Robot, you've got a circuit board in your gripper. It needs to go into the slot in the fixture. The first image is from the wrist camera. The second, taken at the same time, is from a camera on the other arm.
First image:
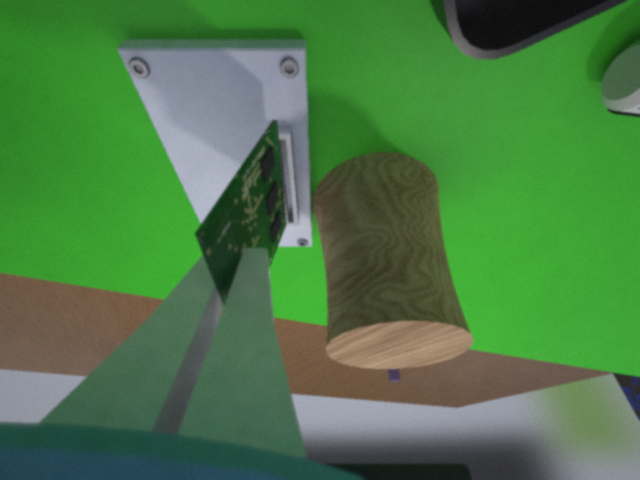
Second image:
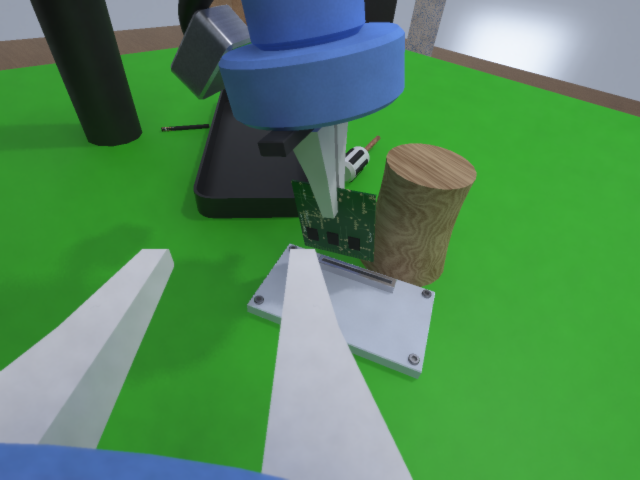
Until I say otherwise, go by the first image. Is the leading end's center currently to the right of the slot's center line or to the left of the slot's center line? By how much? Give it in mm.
Left, 2.9 mm
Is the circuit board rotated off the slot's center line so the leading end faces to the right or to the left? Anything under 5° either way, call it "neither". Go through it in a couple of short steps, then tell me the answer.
Leading end at (280, 179)
50 mm back along its center line: (233, 276)
If it were straight, that would be at (267, 290)
The difference has a component of 34.8 px to the left
At about 3.48 px/mm, that's 34.8 / 3.48 = 10.0 mm
Its tail end leans asin(10.0 / 50) = 12° that way, so its leading end points to the right
=> Right
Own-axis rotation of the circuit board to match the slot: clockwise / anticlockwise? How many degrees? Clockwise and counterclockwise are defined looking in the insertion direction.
0°
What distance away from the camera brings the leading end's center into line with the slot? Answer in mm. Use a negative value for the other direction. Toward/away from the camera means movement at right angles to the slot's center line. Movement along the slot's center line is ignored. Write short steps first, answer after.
The first image: leading end at (280, 179), slot at (286, 187)
The second image: leading end at (338, 252), slot at (356, 270)
Let g be the gap along the axis, d the offset away from the first image's camera, and s the offset to the right in the first image
s ≈ -2.9 mm
In the first image it looks -2.9 mm out along the axis: 0.68 g + 0.74 d + 0.01 s = -2.9
In the second image it looks 8.6 mm out along the axis: 0.69 g - 0.22 d + 0.69 s = 8.6
Solving: g = 10.9 mm, d = -13.9 mm
=> 13.9
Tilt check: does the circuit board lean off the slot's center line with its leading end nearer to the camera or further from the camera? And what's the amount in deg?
Further, 5°
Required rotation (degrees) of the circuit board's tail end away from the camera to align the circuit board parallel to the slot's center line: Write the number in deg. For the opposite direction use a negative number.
5
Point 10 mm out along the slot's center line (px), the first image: (285, 202)
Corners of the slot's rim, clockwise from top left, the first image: (278, 140), (284, 140), (293, 222), (288, 222)
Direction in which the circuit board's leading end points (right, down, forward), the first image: [0.18, -0.70, 0.69]
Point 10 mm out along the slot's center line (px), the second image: (358, 260)
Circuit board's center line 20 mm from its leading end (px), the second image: (336, 233)
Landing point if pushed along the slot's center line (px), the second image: (336, 264)
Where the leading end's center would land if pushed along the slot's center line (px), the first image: (283, 161)
